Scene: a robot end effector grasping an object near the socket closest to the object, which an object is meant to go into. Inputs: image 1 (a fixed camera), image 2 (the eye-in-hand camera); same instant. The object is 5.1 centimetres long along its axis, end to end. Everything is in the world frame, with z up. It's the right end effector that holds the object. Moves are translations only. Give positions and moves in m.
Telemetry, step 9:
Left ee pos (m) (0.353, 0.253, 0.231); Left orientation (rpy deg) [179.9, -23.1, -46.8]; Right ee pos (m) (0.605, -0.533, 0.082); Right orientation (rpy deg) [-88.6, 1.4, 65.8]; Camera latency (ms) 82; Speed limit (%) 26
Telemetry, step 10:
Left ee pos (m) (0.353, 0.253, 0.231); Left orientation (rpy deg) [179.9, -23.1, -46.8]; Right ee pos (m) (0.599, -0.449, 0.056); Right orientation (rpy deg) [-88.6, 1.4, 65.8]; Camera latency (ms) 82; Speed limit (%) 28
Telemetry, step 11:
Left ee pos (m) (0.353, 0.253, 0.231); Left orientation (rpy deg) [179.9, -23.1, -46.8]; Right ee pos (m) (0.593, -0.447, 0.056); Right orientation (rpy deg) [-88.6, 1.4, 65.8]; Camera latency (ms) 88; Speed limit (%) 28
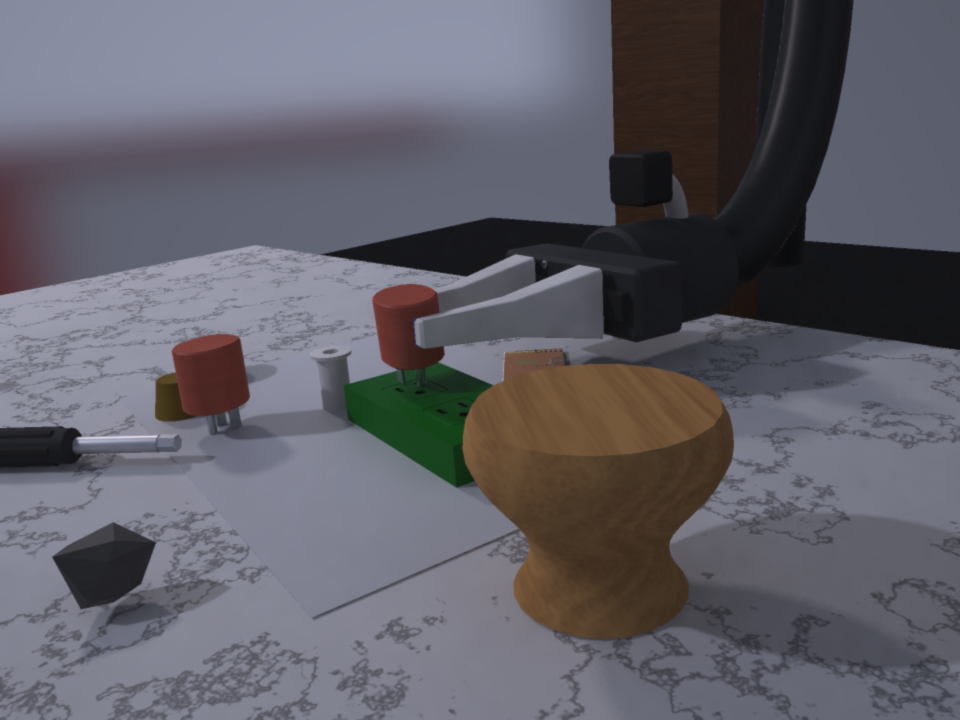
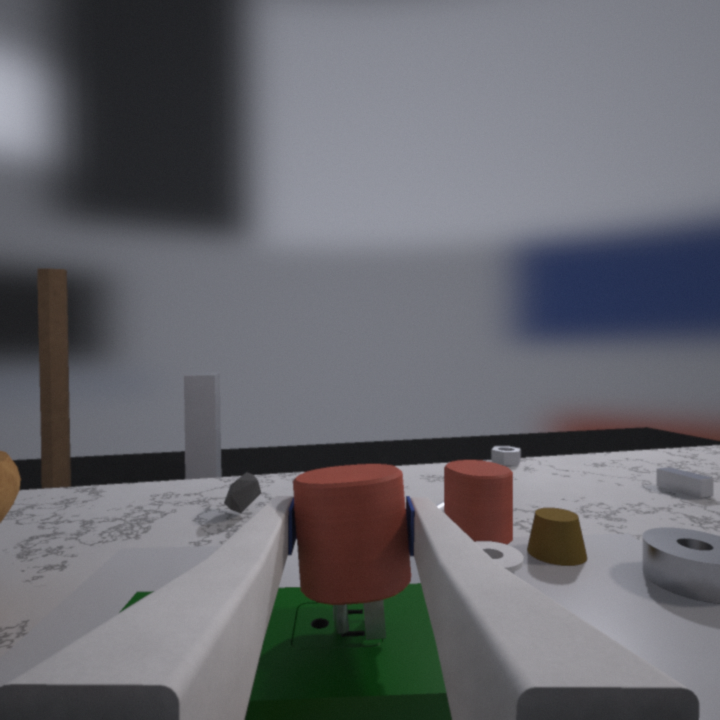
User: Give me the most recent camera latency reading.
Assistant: 88 ms
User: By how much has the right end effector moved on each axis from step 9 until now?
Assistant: (-0.012, 0.086, -0.026)
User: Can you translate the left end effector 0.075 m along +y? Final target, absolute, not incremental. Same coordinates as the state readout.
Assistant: (0.353, 0.328, 0.231)
